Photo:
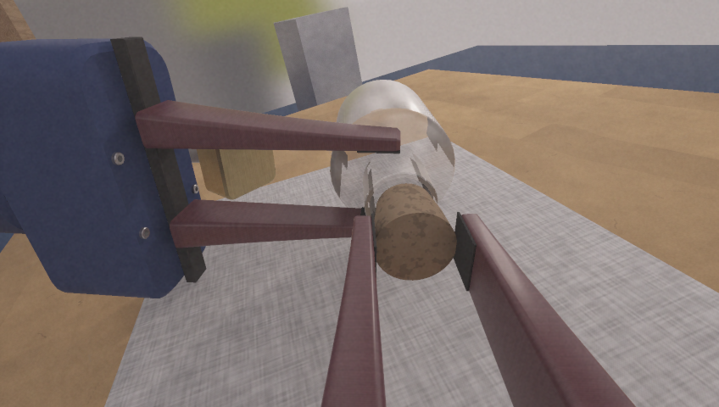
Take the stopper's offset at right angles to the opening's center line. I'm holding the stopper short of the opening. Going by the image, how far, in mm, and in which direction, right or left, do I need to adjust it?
0.8 mm, left
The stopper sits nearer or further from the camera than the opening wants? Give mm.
Nearer, 3.0 mm.
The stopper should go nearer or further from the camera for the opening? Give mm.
Further, 3.0 mm.
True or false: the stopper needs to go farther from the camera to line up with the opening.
True
